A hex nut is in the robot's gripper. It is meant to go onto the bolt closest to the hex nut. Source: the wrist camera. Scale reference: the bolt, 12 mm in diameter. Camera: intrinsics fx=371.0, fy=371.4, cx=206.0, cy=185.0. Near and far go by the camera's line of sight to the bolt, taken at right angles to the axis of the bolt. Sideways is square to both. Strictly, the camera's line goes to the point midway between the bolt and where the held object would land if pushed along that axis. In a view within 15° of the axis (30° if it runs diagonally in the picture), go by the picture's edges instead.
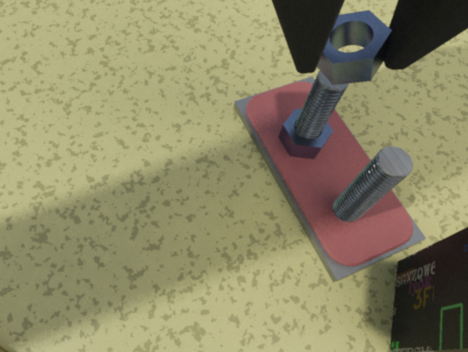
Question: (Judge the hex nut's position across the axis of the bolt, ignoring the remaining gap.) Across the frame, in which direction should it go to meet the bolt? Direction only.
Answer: left
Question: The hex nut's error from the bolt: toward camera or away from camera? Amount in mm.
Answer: Toward camera, 4.0 mm.
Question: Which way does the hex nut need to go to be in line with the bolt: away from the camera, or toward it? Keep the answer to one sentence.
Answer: It needs to go away from the camera.
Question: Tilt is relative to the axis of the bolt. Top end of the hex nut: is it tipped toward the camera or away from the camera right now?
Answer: toward
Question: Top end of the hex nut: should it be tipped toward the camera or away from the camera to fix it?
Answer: away
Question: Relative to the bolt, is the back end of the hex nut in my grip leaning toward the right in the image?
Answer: No
